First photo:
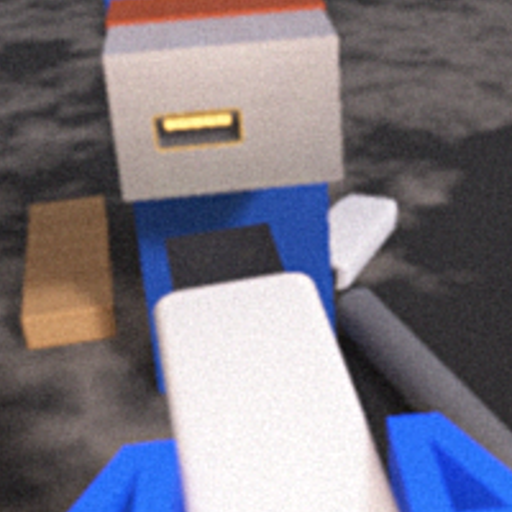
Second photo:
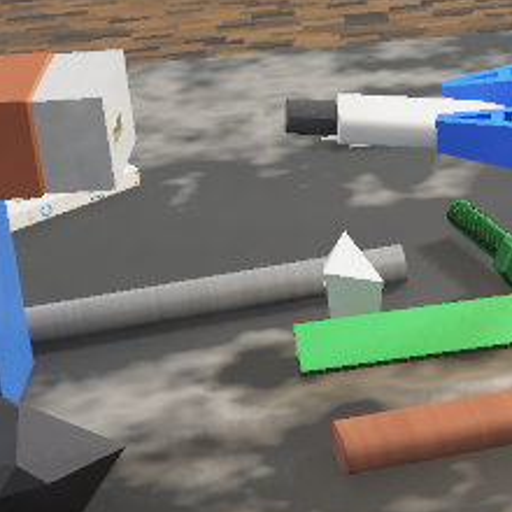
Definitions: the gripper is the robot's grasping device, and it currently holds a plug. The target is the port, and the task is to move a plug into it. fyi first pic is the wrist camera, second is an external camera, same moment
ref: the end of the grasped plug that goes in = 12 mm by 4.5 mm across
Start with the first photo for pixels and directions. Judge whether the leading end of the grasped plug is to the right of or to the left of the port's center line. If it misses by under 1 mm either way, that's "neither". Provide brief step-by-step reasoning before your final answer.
Tip at [218, 245], port at [198, 129]
Gap along the axis ≈ 39.6 mm
Pushed straight in, it lands at [207, 128]
Its miss has a component of 9.0 px right
Scale that way ≈ 6.76 px/mm
Offset = 9.0 / 6.76 = 1.3 mm
So: Right

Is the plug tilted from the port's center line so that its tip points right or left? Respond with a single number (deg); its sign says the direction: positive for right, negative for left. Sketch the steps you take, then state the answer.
Tip at [218, 245]
30 mm back along its center line: [267, 428]
If it were straight, that would be at [232, 393]
The difference has a component of 32.6 px right
At about 11.13 px/mm, that's 32.6 / 11.13 = 2.9 mm
Its tail end leans asin(2.9 / 30) = 6° that way, so its tip points left
So: -6

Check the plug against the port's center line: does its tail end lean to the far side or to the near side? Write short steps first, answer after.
Tip at [218, 245]
30 mm back along its center line: [267, 428]
If it were straight, that would be at [232, 393]
The difference has a component of 42.1 px to the far side
At about 9.17 px/mm, that's 42.1 / 9.17 = 4.6 mm
Its tail end leans asin(4.6 / 30) = 9° that way, so its tip points to the near side
So: Far side

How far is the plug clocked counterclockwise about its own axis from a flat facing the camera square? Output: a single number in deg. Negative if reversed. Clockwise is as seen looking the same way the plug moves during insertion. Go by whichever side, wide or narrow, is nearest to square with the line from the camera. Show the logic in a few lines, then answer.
Across its tip, its midline runs from [166, 253] to [269, 236]
Square to the camera, that would run from [167, 258] to [268, 231]
So it's rolled about 7° clockwise
So: -7
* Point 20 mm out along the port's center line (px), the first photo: [202, 181]
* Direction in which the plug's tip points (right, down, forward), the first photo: [-0.21, -0.57, 0.80]
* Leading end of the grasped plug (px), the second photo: [285, 115]
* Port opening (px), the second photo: [117, 129]
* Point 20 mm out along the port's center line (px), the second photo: [202, 123]
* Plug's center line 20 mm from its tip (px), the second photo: [370, 120]
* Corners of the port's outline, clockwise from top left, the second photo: [119, 109], [122, 129], [115, 148], [112, 128]
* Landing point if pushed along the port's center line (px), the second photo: [118, 127]
